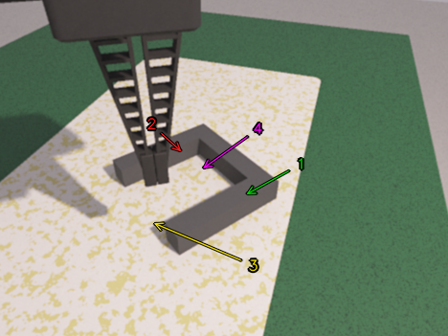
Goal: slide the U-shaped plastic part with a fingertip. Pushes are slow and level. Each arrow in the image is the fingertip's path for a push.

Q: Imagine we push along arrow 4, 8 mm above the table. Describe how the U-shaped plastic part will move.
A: It slides, and turns counterclockwise by about 10° (seen from above).
